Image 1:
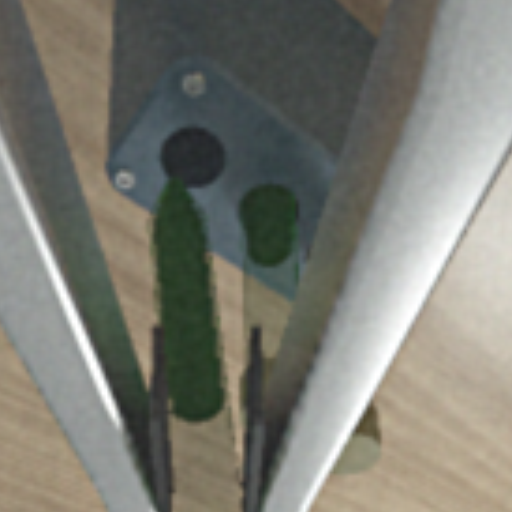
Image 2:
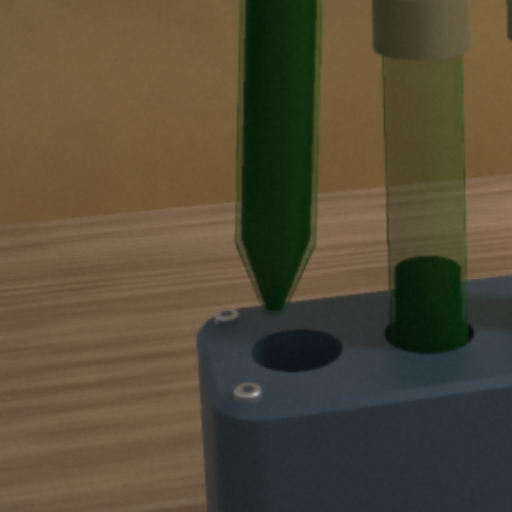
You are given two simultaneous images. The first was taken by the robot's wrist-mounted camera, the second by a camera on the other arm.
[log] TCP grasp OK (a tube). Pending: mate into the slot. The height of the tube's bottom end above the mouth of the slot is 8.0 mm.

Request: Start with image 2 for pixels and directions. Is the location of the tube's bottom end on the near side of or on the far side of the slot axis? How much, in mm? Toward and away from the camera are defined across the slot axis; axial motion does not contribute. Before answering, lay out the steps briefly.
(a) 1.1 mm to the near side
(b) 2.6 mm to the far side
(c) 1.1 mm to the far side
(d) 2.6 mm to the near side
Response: Image 2: tip at [274, 312], slot at [296, 350]
Image 1: tip at [173, 183], slot at [192, 158]
Let g be the gap along the axis, d the offset away from image 2's camera, and s the offset to the right in image 2
s ≈ -3.4 mm
In image 2 it looks 5.9 mm out along the axis: 0.89 g + 0.45 d = 5.9
In image 1 it looks 4.6 mm out along the axis: 0.62 g - 0.57 d + 0.54 s = 4.6
Solving: g = 8.0 mm, d = -2.6 mm
Answer: d

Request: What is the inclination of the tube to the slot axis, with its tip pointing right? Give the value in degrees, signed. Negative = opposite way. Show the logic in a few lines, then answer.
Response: Tip at [274, 312]
30 mm back along its center line: [278, 128]
If it were straight, that would be at [265, 132]
The difference has a component of 13.2 px right
At about 6.5 px/mm, that's 13.2 / 6.5 = 2.0 mm
Its tail end leans asin(2.0 / 30) = 4° that way, so its tip points left
Answer: -4

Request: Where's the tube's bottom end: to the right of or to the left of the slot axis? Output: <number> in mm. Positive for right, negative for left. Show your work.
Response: Tip at [274, 312], slot at [296, 350]
Gap along the axis ≈ 8.0 mm
Pushed straight in, it lands at [276, 359]
Its miss has a component of 21.0 px left
Scale that way ≈ 6.26 px/mm
Offset = 21.0 / 6.26 = 3.4 mm
Answer: -3.4

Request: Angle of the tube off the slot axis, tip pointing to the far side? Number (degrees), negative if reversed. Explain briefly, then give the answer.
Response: If it were straight, the tube would be seen about 65° from end-on
It's seen about 68° from end-on
Its tail end leans 68 - 65 = 3° to the far side, so its tip points to the near side
Answer: -3
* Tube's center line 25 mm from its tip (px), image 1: [183, 273]
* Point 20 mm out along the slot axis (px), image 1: [192, 227]
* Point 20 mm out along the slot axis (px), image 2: [291, 233]
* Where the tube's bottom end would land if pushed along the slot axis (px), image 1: [173, 156]

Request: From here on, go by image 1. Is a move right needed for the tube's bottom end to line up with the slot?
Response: Yes
